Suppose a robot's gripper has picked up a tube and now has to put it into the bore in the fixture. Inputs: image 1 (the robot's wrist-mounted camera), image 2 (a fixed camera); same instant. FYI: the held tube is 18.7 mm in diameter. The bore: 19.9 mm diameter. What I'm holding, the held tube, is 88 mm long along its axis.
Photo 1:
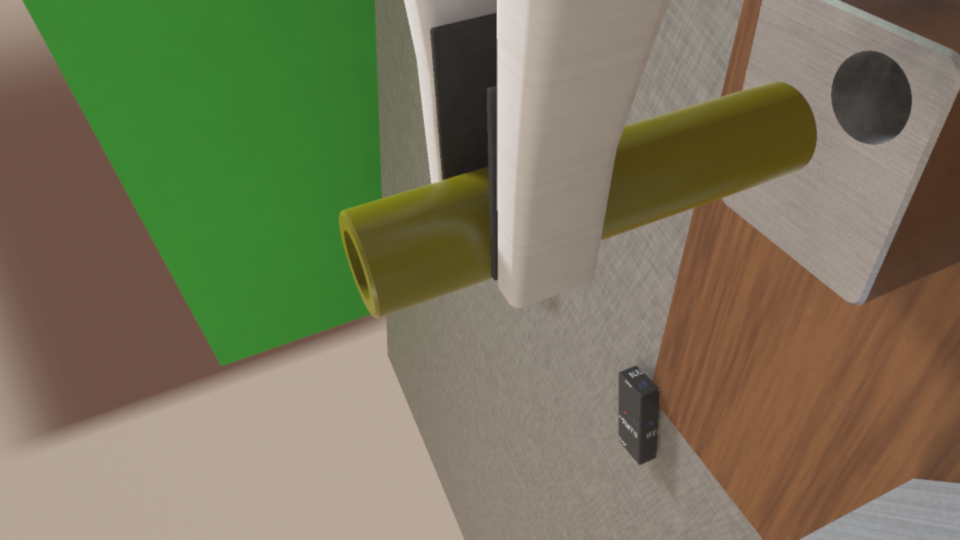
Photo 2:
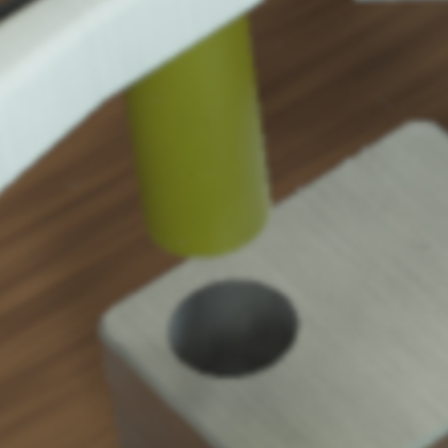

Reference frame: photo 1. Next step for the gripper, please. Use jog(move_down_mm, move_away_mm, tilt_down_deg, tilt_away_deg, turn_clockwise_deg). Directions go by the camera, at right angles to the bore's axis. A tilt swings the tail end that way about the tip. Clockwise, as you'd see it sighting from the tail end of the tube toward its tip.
jog(-0.2, 1.6, 0, 0, 0)
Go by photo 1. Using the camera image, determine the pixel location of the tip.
(779,128)
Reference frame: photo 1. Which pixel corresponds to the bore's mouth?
(869,98)
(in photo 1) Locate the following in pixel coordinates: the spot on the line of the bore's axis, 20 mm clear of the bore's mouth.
(795,122)
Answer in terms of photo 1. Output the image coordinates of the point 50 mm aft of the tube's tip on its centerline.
(560,199)
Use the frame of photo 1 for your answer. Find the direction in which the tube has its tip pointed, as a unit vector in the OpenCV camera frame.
[0.91, -0.31, 0.28]
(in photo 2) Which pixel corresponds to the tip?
(206,210)
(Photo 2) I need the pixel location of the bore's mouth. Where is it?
(232,328)
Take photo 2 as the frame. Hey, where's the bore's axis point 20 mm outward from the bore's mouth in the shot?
(220,238)
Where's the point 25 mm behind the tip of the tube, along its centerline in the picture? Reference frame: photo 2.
(189,89)
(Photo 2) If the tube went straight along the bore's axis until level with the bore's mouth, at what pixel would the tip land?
(222,326)
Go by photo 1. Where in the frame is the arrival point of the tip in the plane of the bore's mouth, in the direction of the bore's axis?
(875,97)
